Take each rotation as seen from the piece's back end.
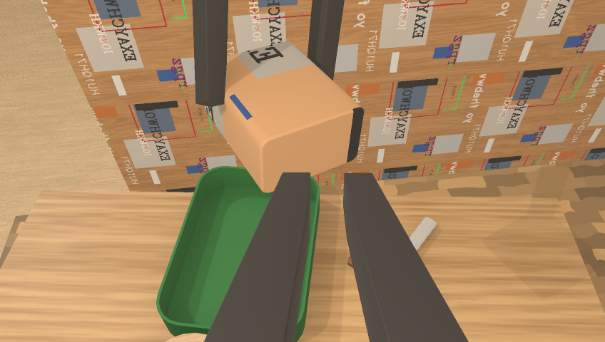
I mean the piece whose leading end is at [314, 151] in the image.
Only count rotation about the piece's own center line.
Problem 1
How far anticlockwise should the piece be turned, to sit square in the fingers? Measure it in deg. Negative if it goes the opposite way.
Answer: +31

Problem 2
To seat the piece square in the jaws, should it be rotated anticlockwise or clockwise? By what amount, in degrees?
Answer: Anticlockwise, 31°
